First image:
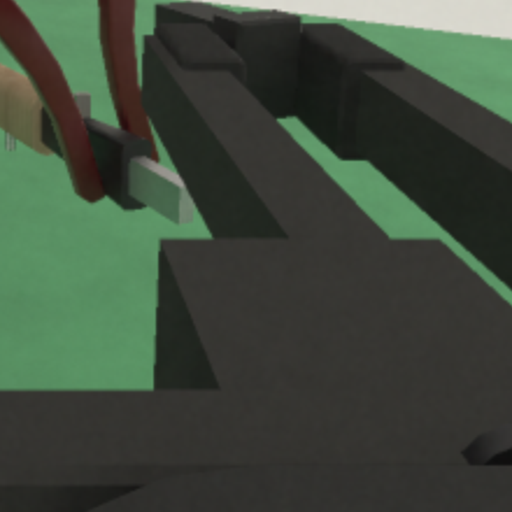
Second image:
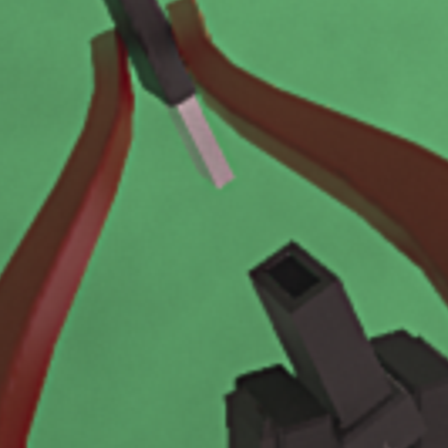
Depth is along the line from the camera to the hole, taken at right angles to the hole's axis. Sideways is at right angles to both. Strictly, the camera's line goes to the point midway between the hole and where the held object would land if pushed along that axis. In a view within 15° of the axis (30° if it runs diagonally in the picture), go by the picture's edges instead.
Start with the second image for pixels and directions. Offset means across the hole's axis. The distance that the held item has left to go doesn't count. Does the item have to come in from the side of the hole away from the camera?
Yes

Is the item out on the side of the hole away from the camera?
Yes

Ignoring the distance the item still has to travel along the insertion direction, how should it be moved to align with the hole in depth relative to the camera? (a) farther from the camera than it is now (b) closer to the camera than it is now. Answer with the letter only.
b

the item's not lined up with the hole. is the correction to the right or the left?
to the right

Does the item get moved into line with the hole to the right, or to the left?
right

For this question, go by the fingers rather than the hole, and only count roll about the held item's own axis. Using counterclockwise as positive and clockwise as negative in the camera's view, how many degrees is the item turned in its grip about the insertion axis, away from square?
+20°

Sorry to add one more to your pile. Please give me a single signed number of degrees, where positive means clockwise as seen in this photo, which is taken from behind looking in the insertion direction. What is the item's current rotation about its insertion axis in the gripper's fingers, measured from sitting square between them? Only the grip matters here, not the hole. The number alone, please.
-20

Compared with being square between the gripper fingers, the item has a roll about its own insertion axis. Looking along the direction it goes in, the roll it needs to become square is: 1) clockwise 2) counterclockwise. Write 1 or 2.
1
